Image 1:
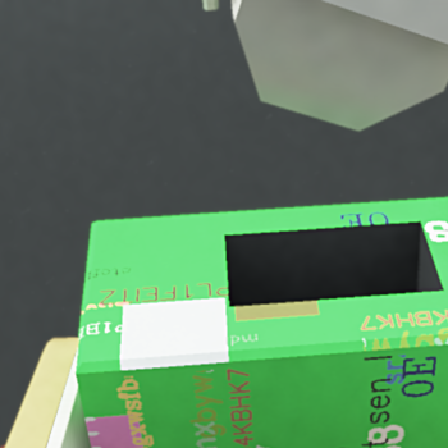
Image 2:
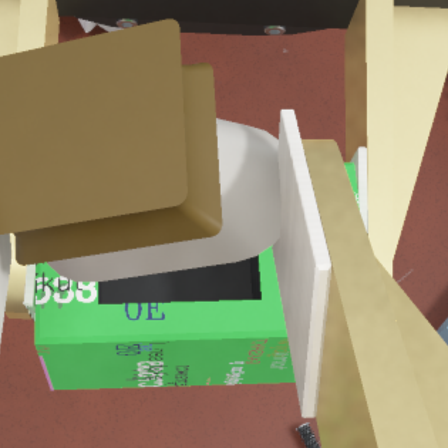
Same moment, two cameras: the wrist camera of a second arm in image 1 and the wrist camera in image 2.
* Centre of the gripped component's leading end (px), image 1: (307, 104)
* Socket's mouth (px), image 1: (330, 261)
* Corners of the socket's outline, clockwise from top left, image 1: (223, 234), (420, 220), (444, 291), (228, 307)
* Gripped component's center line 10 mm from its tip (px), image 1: (336, 29)
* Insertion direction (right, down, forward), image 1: [0.01, 0.77, 0.64]
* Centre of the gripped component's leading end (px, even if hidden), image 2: (197, 234)
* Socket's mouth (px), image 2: (178, 257)
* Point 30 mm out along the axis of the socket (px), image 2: (182, 187)
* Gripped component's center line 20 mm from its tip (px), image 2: (149, 194)
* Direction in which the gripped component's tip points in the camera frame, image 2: [0.36, 0.32, 0.88]
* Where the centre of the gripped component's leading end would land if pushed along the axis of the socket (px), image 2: (192, 279)
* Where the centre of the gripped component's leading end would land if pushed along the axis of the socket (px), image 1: (310, 245)
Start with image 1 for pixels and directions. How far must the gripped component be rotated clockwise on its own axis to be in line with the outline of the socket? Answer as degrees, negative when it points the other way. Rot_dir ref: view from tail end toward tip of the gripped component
0
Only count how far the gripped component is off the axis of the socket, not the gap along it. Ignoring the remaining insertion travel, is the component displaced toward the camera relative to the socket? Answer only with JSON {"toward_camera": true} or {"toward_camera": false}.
{"toward_camera": false}
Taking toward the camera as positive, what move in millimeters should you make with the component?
3.9 mm
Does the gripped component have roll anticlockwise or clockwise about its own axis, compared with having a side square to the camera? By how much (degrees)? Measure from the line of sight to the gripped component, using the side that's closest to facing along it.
14° anticlockwise
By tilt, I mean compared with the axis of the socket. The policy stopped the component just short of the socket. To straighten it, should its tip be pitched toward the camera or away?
Its tip should be pitched away from the camera.
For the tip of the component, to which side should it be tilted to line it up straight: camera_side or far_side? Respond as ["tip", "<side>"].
["tip", "far_side"]
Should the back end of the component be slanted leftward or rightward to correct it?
It should be slanted leftward.
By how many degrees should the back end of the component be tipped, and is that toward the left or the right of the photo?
21°, toward the left.
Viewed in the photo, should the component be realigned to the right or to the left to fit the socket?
Right
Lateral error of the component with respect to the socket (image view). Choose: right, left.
Left
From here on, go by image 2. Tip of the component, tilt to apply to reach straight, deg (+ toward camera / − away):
6°
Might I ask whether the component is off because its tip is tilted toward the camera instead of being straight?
No
